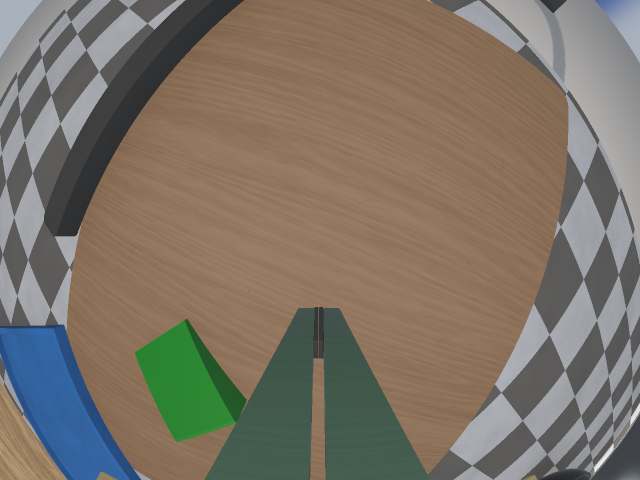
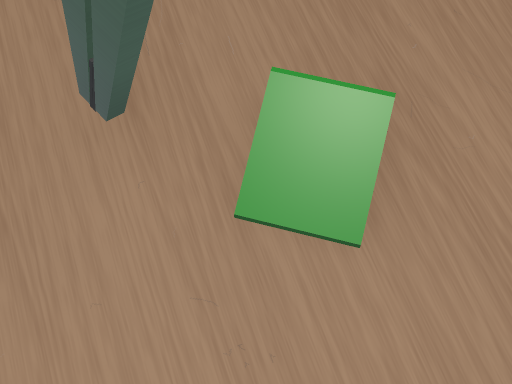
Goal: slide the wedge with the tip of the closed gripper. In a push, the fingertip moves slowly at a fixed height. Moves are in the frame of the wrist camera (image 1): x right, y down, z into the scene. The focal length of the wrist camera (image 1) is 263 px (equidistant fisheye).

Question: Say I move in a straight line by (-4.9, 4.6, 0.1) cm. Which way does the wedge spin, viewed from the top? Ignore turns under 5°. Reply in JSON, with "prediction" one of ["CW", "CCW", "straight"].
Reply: {"prediction": "CW"}

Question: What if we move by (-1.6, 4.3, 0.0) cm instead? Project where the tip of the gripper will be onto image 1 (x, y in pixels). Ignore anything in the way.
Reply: (285, 396)

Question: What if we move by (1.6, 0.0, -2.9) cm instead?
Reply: (368, 338)

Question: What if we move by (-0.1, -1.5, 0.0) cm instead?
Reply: (317, 281)
